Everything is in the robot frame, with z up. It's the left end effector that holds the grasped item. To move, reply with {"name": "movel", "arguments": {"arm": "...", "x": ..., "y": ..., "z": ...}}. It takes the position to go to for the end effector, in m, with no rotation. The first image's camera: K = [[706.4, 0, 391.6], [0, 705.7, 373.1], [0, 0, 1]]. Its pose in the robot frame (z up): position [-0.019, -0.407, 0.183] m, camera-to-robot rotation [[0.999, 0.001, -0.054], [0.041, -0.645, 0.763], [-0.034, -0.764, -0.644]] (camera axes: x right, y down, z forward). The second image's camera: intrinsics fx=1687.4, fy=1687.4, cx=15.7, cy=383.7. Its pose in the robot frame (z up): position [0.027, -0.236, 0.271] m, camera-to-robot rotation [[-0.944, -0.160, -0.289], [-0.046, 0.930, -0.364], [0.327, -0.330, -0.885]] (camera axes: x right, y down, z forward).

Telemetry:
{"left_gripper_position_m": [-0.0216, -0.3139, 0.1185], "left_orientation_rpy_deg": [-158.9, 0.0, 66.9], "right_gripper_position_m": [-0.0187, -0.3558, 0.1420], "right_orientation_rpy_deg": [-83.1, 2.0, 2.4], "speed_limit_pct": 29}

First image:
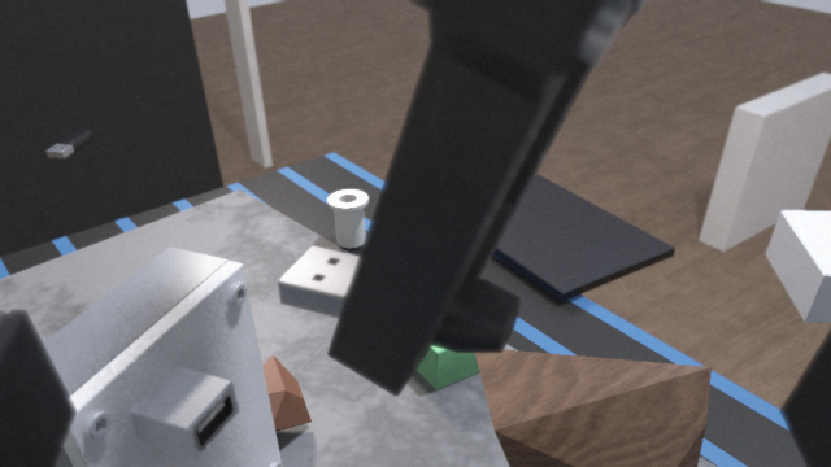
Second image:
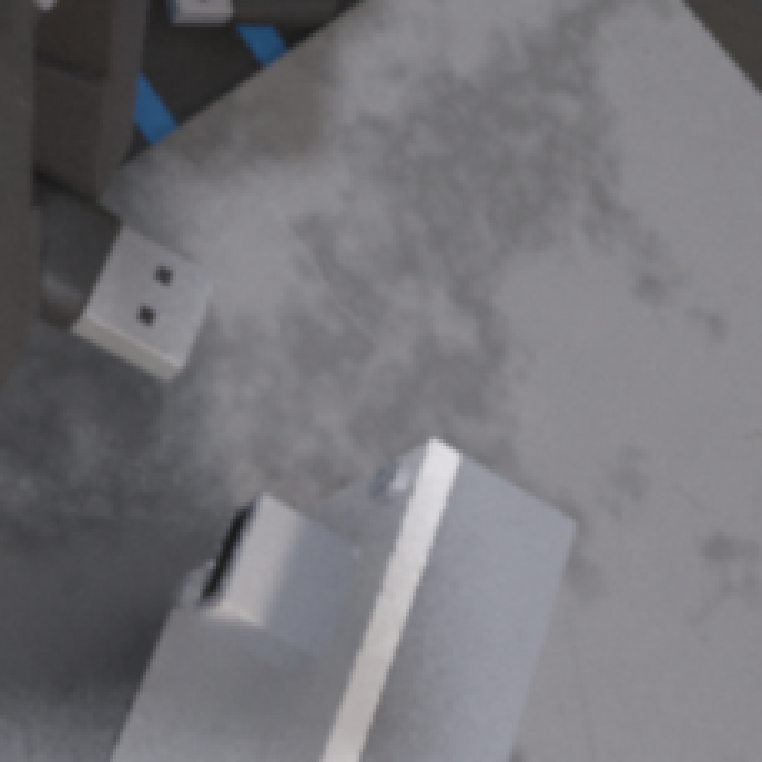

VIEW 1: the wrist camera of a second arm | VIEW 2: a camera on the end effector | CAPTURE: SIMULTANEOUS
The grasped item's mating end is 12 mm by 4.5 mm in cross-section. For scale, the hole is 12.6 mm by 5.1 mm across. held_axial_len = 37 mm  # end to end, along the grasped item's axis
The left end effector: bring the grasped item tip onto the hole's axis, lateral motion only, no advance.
{"name": "movel", "arguments": {"arm": "left", "x": -0.0215, "y": -0.3136, "z": 0.0746}}
